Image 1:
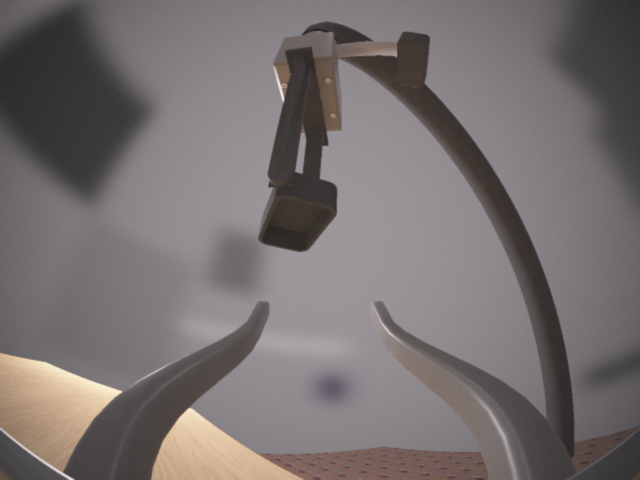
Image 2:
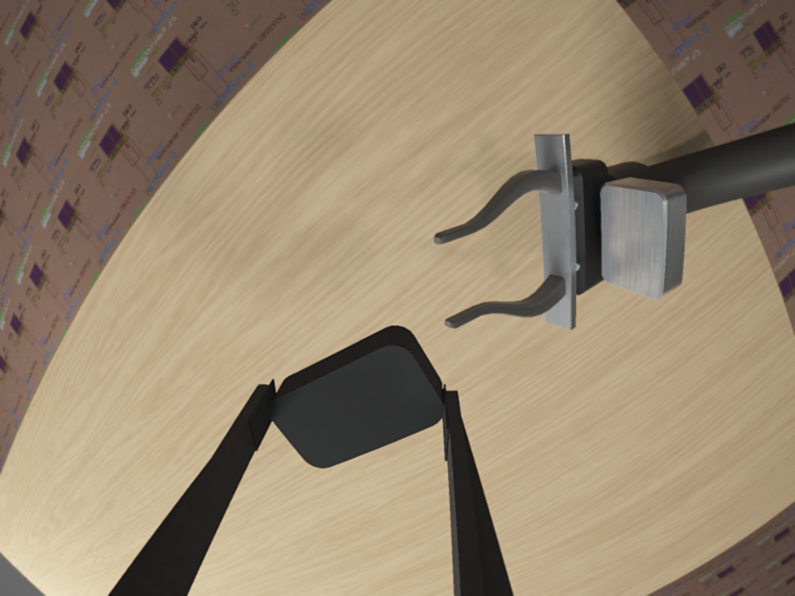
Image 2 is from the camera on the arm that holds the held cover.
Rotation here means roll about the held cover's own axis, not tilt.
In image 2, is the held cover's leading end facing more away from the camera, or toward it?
away
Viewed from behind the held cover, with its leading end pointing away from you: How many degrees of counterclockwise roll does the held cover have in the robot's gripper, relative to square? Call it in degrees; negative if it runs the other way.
+29.3
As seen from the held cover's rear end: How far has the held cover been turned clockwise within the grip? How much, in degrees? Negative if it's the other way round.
-29.3
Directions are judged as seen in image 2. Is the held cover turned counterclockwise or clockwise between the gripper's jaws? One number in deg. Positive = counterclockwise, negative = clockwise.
+29.3
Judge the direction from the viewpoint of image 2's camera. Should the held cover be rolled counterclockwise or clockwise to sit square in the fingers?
clockwise
